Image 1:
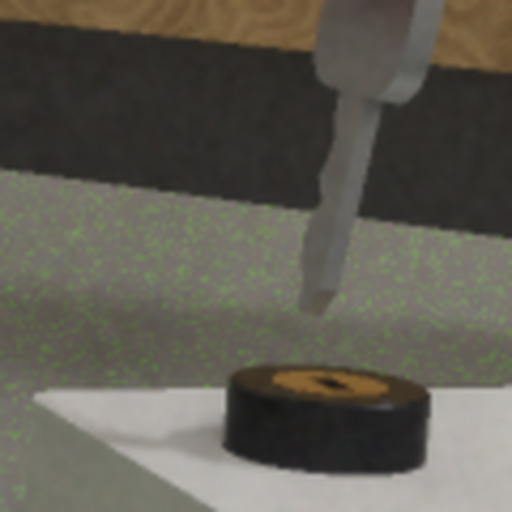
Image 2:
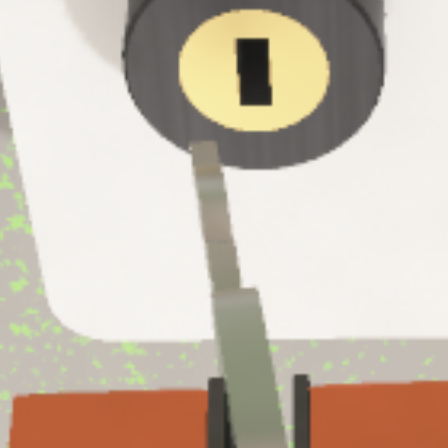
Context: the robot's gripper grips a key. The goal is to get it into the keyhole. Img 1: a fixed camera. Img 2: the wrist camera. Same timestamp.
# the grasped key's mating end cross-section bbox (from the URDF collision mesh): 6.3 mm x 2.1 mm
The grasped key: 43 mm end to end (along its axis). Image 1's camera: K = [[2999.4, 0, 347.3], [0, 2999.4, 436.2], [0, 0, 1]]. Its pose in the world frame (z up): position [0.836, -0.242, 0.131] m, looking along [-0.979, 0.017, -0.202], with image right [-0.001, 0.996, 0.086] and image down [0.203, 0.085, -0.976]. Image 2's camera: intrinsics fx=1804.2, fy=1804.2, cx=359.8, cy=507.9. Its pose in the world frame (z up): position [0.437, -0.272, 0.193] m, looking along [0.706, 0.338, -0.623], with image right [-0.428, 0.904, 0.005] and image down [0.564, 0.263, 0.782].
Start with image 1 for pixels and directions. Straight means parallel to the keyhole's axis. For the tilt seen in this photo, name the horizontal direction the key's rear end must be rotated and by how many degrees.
Left, 8°
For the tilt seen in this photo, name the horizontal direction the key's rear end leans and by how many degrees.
Right, 8°
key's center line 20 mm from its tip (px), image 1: [353, 124]
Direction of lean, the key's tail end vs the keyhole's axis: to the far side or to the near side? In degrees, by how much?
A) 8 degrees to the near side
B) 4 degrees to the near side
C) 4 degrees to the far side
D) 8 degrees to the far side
C
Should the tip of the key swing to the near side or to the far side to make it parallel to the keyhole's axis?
far side
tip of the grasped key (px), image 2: [203, 150]
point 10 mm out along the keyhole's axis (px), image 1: [338, 290]
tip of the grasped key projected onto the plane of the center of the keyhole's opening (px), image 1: [302, 387]
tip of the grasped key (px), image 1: [309, 312]
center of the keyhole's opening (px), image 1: [330, 383]
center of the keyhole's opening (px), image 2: [253, 72]
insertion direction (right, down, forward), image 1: [-0.09, 0.98, 0.20]
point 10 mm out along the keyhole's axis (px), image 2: [249, 152]
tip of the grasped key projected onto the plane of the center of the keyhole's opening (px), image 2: [207, 88]
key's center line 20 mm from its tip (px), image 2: [233, 328]
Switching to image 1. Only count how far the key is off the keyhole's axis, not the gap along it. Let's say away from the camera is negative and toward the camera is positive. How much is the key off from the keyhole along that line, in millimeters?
+3.1 mm
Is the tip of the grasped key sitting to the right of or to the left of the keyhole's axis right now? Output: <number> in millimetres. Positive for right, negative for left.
-2.8
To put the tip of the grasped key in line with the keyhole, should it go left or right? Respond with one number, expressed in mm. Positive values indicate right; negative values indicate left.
2.8
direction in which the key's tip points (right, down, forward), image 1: [-0.23, 0.96, 0.13]
